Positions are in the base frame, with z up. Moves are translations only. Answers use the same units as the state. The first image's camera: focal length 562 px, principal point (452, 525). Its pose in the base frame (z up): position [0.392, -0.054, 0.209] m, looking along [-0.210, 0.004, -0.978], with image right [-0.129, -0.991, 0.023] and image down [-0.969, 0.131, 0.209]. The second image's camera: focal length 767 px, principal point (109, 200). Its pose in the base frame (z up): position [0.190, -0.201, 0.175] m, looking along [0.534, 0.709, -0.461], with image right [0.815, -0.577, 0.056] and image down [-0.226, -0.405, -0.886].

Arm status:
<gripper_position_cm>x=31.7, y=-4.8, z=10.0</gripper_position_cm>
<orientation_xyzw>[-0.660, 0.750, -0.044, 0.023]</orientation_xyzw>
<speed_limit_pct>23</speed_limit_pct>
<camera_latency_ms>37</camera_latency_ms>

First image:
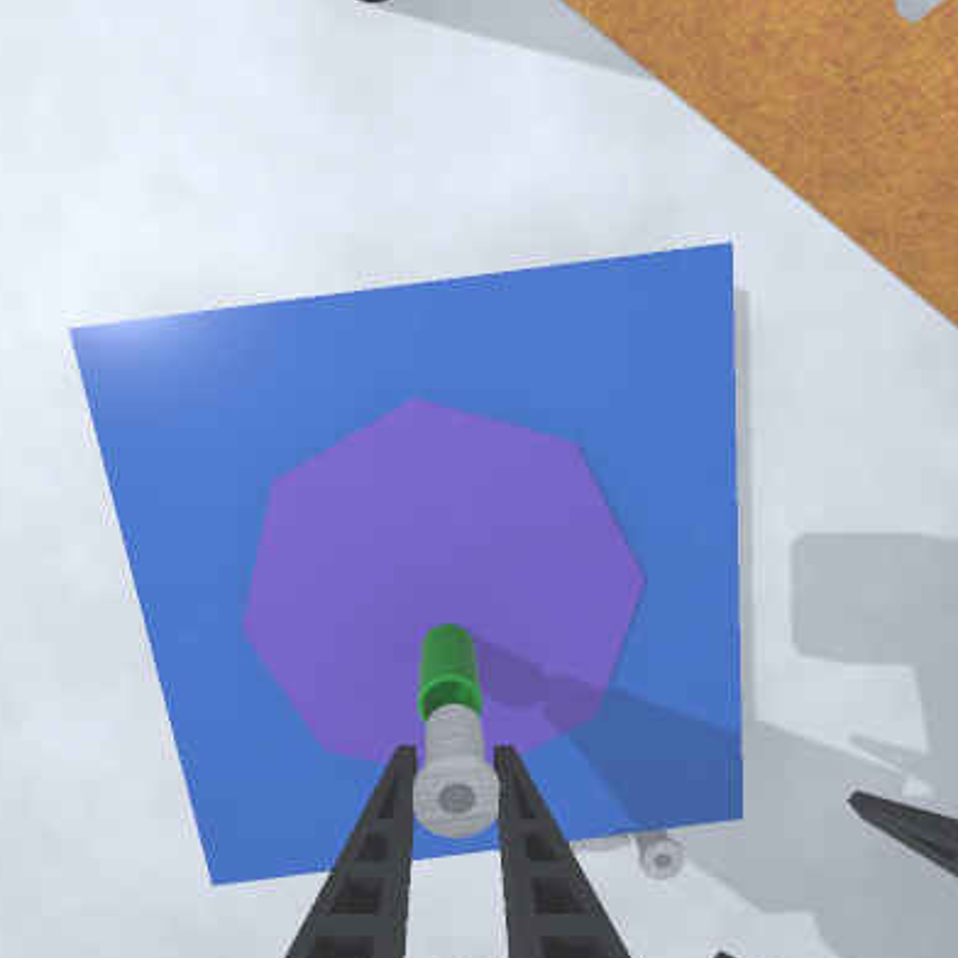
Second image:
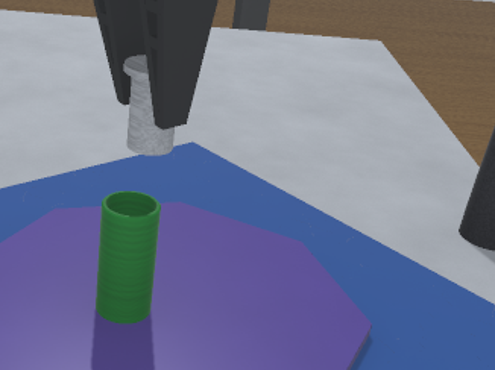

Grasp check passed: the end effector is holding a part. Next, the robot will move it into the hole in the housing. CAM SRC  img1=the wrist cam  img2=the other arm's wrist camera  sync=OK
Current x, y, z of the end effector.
x=31.7, y=-4.8, z=10.0
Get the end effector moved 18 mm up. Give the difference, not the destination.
x=0.0, y=0.0, z=1.8
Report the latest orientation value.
[-0.660, 0.750, -0.044, 0.023]
